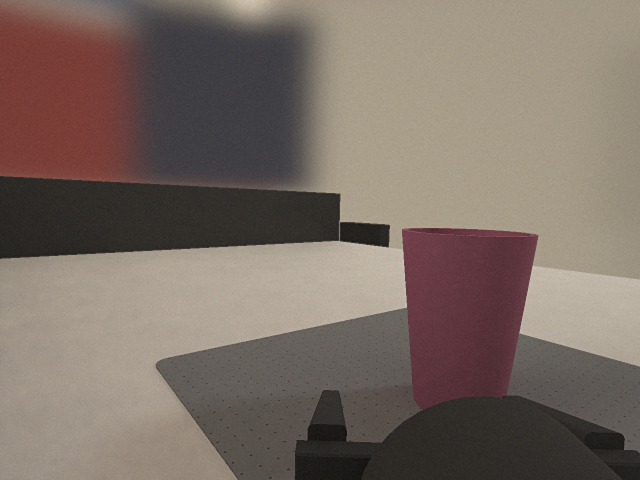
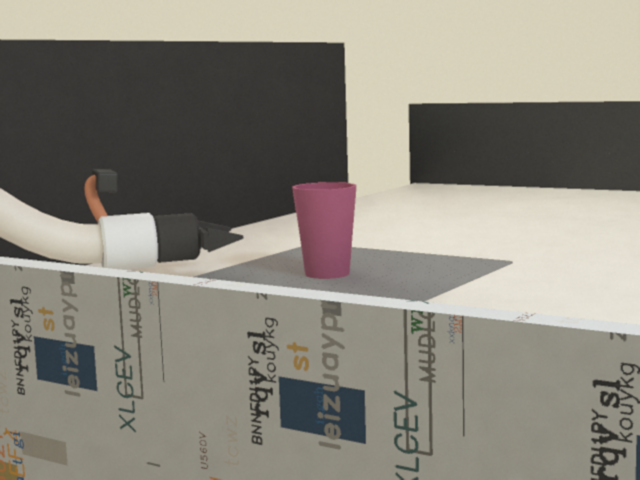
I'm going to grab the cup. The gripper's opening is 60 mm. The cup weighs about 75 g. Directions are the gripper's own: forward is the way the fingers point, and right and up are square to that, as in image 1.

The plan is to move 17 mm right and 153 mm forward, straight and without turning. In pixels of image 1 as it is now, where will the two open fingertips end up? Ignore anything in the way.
(355, 298) and (433, 300)

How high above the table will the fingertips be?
52 mm

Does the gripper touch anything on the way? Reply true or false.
true

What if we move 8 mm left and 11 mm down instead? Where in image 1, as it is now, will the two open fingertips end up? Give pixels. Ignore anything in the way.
(317, 421) and (479, 426)

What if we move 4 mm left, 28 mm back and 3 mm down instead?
(327, 449) and (530, 455)
